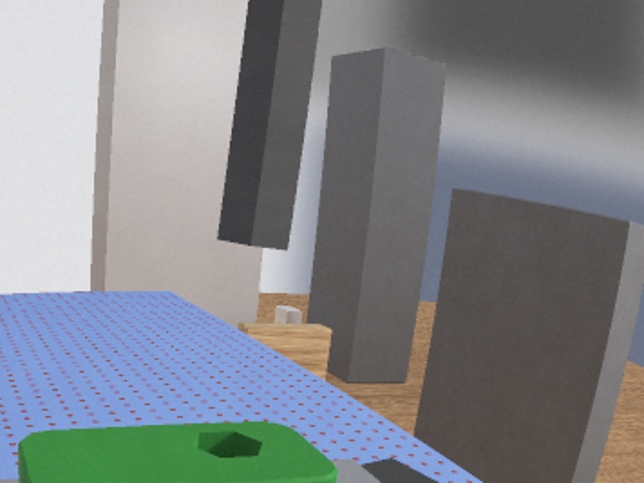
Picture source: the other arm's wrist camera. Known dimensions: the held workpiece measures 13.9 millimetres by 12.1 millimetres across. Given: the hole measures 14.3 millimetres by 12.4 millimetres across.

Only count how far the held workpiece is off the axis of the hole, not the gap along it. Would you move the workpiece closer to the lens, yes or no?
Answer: Yes
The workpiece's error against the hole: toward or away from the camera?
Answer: Away
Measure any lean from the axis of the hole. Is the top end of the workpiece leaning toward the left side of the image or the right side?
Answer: Right side
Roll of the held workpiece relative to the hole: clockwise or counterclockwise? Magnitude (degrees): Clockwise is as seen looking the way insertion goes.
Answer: counterclockwise, 4°
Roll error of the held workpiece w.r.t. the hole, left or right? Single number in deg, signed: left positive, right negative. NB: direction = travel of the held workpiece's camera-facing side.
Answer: -4
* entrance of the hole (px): (227, 443)
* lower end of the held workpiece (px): (253, 243)
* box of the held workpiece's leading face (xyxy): [217, 237, 288, 250]
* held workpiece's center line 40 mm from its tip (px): (283, 23)
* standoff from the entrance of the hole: 36.8 mm
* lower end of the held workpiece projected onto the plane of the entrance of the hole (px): (234, 438)
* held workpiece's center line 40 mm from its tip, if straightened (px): (270, 21)
